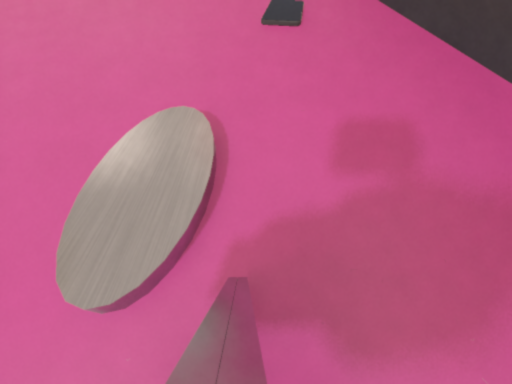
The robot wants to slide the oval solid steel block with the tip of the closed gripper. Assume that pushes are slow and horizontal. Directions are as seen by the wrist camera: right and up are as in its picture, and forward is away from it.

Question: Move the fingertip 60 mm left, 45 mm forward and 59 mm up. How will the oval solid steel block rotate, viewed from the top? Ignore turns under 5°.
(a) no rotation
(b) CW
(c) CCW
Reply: a
